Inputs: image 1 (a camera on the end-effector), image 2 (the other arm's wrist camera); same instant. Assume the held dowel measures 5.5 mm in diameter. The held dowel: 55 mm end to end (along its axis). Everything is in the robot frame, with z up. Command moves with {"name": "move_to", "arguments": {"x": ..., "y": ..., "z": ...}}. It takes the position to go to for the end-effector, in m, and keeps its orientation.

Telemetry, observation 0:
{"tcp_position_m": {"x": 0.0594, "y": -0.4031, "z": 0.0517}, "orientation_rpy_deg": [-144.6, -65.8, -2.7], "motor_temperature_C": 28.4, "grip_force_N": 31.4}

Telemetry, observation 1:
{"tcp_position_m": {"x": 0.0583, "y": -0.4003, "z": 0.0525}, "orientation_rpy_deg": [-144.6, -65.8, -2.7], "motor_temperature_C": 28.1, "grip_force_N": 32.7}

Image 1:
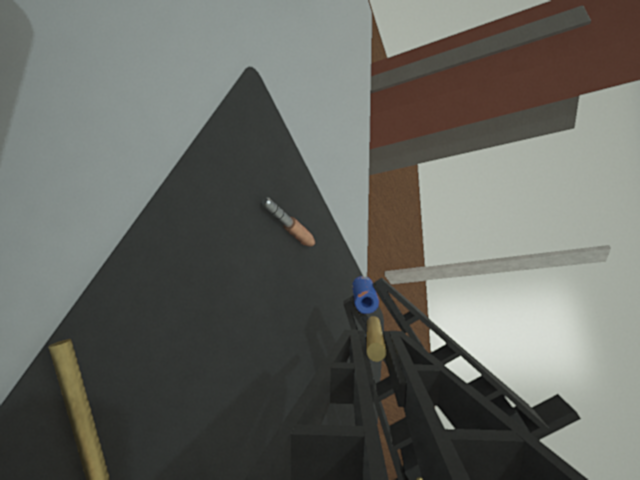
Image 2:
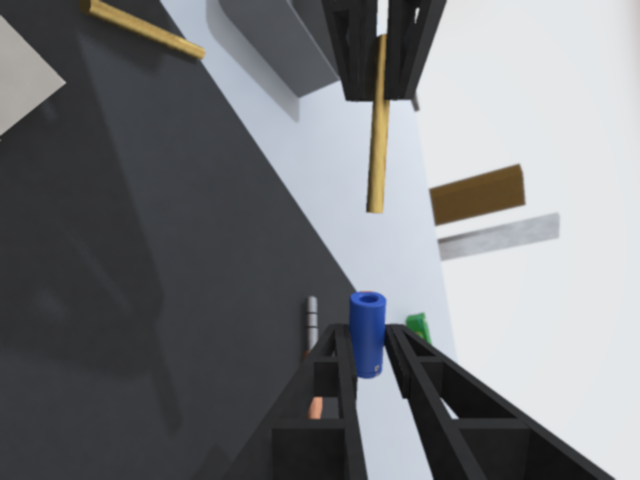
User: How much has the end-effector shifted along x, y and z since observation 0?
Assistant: {"x": -0.0011, "y": 0.0028, "z": 0.0008}
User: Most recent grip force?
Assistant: 32.7 N
